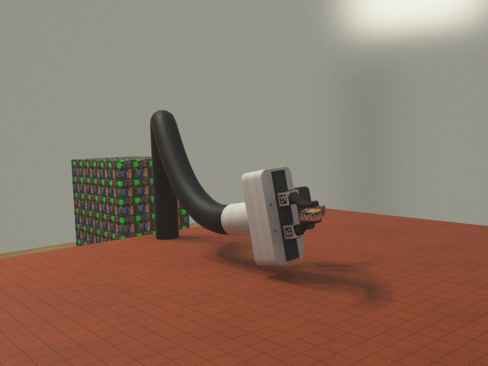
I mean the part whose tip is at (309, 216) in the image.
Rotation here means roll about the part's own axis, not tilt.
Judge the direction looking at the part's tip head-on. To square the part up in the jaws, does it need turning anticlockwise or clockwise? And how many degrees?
anticlockwise, 9.0°
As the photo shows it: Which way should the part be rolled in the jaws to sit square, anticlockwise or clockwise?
anticlockwise
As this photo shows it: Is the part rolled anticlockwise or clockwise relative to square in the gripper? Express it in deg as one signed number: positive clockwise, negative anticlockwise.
9.0
